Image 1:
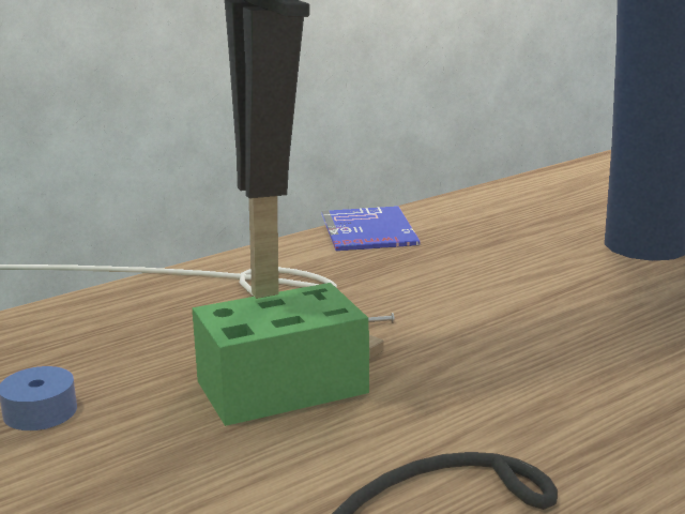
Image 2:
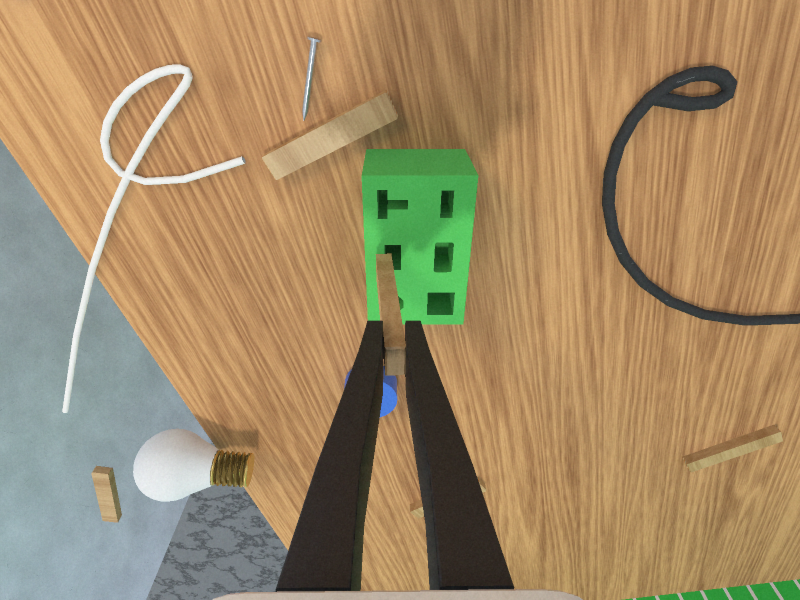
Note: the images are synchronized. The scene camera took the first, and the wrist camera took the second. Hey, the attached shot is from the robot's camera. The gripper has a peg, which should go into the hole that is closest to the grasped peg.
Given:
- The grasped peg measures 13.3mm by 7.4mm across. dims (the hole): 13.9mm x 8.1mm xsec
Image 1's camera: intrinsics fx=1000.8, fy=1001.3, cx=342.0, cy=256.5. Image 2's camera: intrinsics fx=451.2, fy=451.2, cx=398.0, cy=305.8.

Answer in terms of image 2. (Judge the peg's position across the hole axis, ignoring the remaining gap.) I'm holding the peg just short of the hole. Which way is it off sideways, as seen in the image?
Left.
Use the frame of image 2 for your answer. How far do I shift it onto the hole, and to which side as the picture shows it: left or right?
4.5 mm to the right
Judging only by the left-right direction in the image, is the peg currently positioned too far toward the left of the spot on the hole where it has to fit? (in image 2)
Yes
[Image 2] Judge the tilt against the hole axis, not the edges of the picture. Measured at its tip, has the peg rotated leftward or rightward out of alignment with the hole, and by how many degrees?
Leftward, 4.3°
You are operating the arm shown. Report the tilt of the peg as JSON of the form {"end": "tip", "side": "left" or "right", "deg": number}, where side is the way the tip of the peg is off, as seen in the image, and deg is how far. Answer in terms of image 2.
{"end": "tip", "side": "left", "deg": 4.3}
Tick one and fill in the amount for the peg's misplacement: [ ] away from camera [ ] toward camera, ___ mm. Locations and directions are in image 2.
Away from camera, 2.1 mm
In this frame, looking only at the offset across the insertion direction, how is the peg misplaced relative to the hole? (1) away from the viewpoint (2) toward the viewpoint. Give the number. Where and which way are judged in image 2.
1
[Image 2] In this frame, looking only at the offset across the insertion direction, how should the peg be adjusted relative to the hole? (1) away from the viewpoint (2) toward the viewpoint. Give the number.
2
